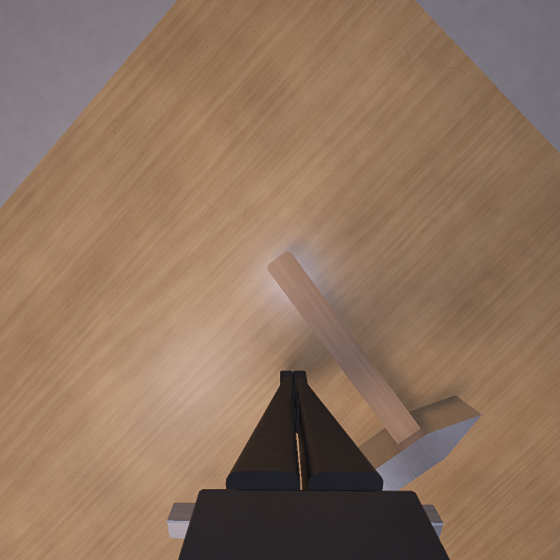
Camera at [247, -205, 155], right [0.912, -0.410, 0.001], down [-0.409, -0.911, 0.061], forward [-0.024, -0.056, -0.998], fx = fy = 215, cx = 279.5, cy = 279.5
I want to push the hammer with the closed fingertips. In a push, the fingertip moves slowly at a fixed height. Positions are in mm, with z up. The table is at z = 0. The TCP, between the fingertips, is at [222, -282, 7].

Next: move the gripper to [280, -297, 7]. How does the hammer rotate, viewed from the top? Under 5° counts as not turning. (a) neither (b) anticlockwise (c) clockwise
c

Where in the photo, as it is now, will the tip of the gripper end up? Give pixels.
[376, 367]

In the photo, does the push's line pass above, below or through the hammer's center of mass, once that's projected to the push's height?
Above it
